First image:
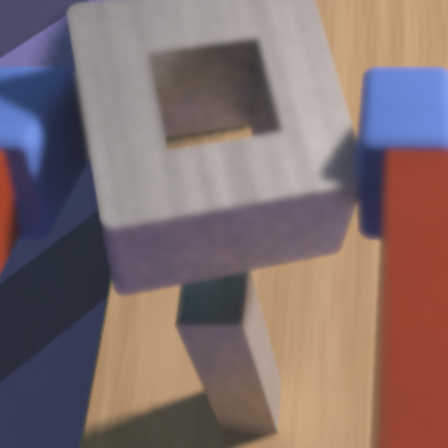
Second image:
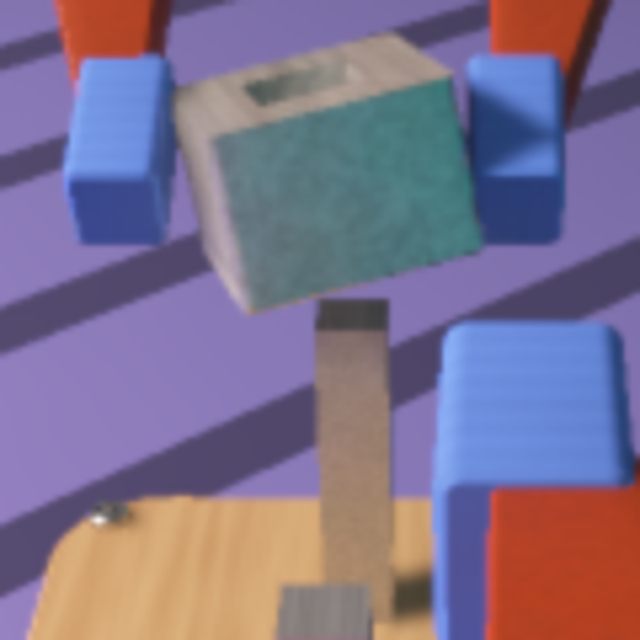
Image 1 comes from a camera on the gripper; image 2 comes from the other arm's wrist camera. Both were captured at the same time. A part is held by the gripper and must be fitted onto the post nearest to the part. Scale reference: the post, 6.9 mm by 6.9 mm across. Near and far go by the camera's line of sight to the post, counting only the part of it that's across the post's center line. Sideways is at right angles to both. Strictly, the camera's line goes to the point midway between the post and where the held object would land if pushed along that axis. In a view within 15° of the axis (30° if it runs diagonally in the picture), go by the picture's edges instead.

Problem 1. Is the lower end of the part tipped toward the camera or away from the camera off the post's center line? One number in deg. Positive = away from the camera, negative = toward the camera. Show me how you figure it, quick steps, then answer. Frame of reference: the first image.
If it were straight, the part would be seen about 34° from end-on
It's seen about 26° from end-on
Its top leans 34 - 26 = 8° toward the camera, so its lower end points away from the camera
So: 8

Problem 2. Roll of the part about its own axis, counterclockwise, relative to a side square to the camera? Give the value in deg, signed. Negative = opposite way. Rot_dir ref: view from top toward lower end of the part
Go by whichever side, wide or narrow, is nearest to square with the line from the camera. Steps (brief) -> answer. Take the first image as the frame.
Across its lower end, its midline runs from [97, 193] to [317, 155]
Square to the camera, that would run from [97, 170] to [320, 177]
So it's rolled about 13° counterclockwise
So: 13

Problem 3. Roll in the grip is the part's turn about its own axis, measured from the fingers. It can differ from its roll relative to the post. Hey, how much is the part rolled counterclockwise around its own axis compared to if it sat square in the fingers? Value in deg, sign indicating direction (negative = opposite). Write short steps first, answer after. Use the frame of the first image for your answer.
Across its lower end, its midline runs from [97, 193] to [317, 155]
Square in the fingers, that would run from [97, 164] to [320, 182]
So it's rolled about 16° counterclockwise
So: 16

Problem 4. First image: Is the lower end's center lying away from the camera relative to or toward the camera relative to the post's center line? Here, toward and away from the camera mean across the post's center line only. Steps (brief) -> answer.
The first image: lower end at [211, 173], post at [212, 294]
The second image: lower end at [339, 250], post at [352, 315]
Let g be the gap along the axis, d the offset away from the first image's camera, and s the offset to the right in the first image
s ≈ 3.5 mm
In the first image it looks 11.2 mm out along the axis: 0.46 g + 0.89 d - 0.03 s = 11.2
In the second image it looks 5.8 mm out along the axis: 0.9 g - 0.42 d - 0.14 s = 5.8
Solving: g = 10.4 mm, d = 7.3 mm
So: away

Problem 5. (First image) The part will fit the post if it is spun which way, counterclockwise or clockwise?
clockwise

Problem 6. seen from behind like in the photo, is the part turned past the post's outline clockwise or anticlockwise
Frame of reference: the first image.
anticlockwise
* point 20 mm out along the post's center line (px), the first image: [176, 193]
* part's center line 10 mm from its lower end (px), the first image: [213, 125]
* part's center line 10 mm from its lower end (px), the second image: [317, 145]
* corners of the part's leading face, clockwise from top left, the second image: [202, 250], [422, 191], [489, 251], [245, 318]
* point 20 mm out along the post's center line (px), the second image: [348, 118]
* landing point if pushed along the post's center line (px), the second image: [342, 353]
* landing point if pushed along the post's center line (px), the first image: [226, 225]
